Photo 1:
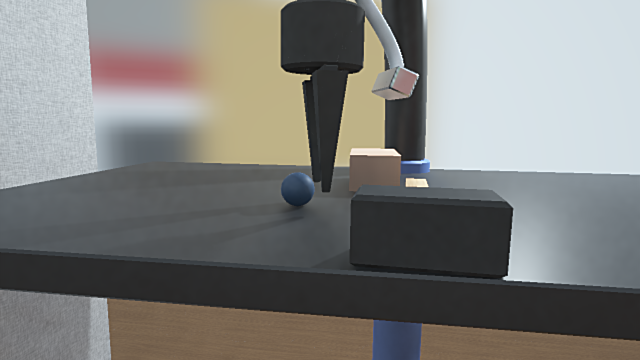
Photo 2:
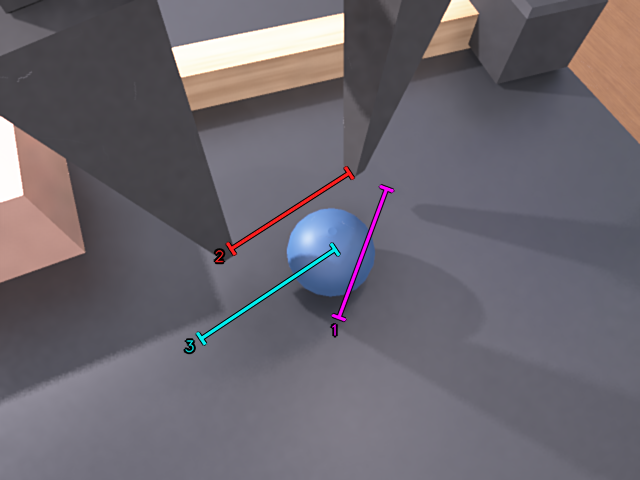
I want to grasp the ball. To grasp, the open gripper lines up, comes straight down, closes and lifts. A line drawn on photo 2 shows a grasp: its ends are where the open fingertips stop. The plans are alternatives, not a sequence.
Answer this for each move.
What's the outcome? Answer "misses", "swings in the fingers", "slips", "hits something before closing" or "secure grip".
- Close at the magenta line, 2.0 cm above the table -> slips
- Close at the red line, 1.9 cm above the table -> misses
